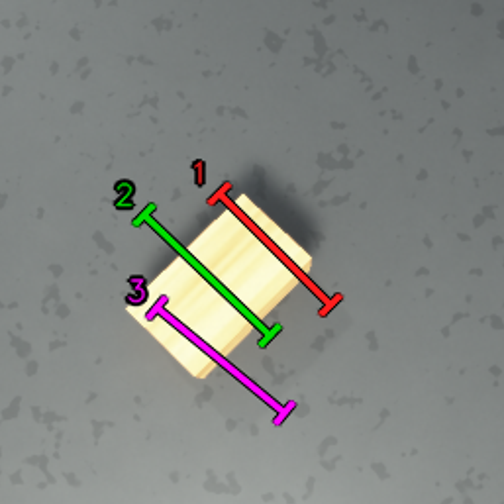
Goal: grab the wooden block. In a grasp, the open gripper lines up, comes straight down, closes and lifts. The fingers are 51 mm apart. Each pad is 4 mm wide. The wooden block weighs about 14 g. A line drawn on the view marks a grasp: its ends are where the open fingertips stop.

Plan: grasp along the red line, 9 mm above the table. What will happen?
It's held firmly, and lifts cleanly.
